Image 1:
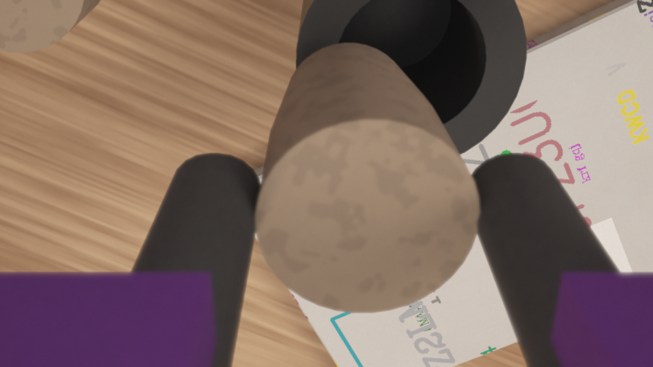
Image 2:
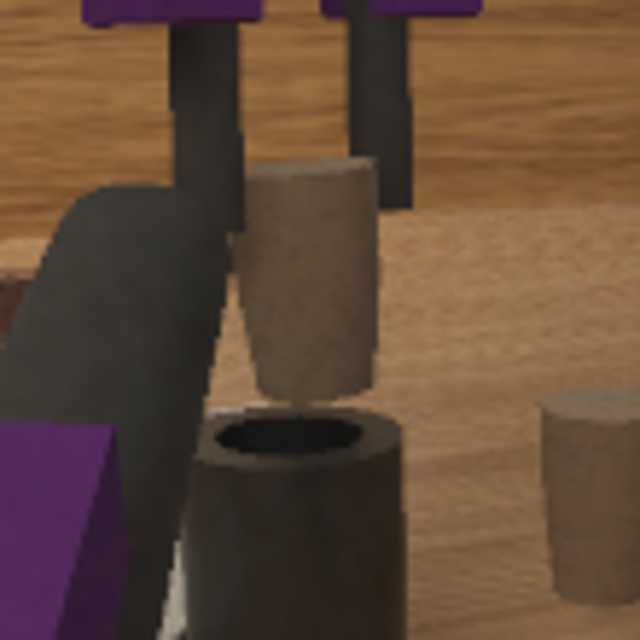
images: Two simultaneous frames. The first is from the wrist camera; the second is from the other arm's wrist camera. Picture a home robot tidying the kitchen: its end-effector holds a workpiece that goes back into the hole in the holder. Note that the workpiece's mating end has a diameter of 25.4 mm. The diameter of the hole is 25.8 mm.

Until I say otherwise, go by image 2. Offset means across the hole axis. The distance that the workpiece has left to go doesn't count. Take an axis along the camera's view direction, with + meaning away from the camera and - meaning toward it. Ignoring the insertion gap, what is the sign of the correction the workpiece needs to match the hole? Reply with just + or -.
-
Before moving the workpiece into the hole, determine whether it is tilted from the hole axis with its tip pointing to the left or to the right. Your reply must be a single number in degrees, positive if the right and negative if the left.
3
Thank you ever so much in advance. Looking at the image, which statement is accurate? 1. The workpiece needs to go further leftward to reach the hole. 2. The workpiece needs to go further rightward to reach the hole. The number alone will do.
1
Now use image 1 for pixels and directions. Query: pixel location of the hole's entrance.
(410, 63)
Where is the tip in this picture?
(347, 103)
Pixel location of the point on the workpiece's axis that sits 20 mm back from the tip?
(356, 154)
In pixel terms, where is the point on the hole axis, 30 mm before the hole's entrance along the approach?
(434, 127)
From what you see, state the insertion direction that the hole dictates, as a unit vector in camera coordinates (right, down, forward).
[0.00, -0.44, 0.90]
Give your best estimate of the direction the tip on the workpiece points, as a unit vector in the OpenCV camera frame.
[-0.04, -0.47, 0.88]
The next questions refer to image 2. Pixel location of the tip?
(316, 387)
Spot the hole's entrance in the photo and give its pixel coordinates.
(288, 434)
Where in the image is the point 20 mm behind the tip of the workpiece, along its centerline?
(307, 276)
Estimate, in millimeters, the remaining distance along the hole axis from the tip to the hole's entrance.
5.3 mm
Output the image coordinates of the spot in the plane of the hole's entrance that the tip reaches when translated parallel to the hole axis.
(317, 416)
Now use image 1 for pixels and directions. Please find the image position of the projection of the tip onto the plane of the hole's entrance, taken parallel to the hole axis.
(346, 92)
